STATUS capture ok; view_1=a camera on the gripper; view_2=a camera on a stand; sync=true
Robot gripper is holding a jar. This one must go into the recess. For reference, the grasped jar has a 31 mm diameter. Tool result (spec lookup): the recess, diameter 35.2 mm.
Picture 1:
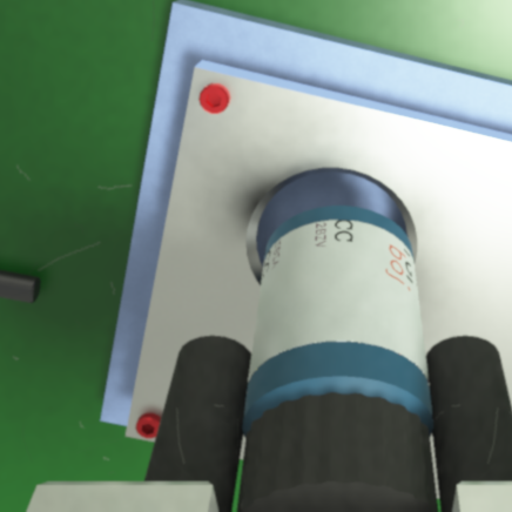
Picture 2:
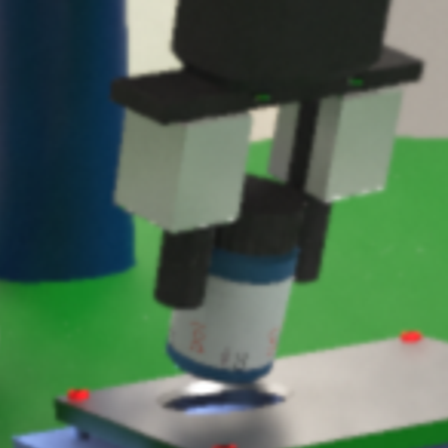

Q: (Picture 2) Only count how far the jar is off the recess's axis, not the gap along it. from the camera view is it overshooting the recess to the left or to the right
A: to the left
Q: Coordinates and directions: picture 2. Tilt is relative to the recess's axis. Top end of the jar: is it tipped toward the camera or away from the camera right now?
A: toward
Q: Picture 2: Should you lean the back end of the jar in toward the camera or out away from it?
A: away
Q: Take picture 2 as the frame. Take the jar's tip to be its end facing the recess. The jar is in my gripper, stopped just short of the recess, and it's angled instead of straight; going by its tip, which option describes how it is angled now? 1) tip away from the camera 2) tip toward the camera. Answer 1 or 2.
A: 1
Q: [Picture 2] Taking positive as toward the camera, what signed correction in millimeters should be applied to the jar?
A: +4.3 mm
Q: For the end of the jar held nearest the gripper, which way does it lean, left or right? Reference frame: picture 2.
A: right
